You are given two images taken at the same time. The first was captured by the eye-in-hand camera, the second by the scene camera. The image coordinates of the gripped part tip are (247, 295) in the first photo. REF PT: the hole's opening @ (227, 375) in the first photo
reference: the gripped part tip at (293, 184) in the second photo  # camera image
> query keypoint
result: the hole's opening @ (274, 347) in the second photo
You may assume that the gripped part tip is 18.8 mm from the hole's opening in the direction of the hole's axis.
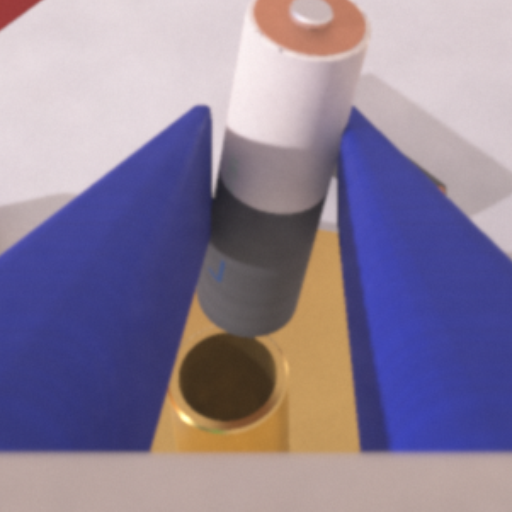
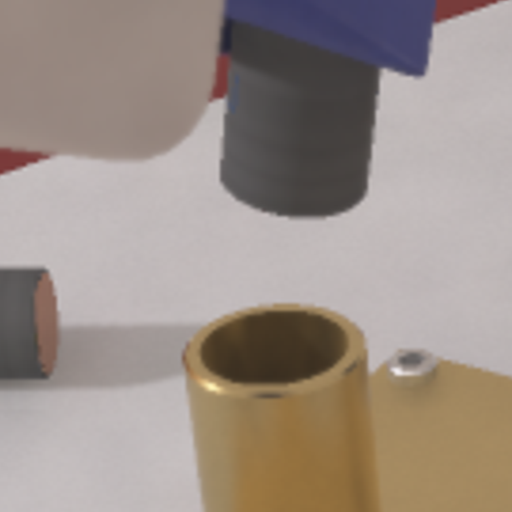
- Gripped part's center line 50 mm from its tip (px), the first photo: (310, 17)
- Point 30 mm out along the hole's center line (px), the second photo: (244, 82)
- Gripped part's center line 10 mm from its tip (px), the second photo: (302, 95)
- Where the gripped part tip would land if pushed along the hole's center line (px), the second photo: (310, 346)
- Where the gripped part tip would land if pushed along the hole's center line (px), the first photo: (251, 369)
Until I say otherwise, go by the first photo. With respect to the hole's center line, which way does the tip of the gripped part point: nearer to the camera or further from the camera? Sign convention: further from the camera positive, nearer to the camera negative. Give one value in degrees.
-2
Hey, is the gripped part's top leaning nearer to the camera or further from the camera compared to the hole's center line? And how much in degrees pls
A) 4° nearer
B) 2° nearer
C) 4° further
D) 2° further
D
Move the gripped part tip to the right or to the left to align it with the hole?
Left
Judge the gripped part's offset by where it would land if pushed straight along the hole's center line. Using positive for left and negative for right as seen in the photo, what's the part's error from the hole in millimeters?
-3.6 mm
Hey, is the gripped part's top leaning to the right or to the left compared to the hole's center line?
Right
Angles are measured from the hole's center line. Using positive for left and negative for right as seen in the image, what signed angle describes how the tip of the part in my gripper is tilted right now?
10°
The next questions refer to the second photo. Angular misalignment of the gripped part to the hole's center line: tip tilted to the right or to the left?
Left
